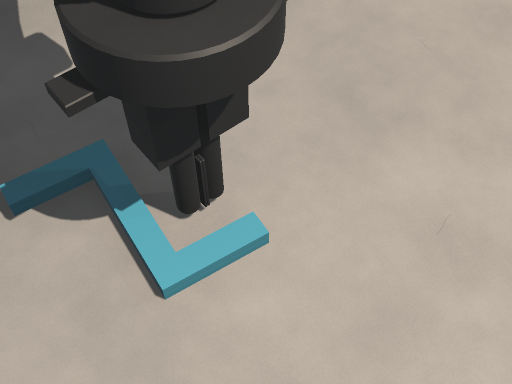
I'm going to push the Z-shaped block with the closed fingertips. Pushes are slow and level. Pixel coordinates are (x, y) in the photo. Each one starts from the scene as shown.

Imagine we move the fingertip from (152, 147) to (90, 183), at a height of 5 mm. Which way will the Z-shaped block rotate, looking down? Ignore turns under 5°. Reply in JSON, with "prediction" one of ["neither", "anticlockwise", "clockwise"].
{"prediction": "anticlockwise"}

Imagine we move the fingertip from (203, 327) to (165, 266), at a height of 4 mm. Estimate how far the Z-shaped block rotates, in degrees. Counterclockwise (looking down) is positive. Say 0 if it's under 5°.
0

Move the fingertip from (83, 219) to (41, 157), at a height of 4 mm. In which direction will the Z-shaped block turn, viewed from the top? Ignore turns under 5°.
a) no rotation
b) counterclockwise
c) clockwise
c

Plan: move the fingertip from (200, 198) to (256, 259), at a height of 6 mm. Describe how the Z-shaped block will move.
It slides, and turns clockwise by about 10° (seen from above).

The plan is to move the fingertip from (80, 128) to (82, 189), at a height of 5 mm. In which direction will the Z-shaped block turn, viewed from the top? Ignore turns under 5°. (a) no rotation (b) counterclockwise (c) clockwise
b

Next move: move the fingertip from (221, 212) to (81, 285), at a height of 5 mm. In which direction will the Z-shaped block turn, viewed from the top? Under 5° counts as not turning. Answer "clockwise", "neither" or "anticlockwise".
clockwise
